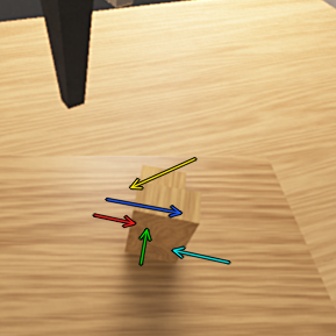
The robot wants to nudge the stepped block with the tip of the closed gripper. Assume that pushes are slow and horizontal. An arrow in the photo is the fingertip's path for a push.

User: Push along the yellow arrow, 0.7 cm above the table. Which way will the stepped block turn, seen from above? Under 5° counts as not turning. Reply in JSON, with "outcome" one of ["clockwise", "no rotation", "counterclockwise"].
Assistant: {"outcome": "counterclockwise"}
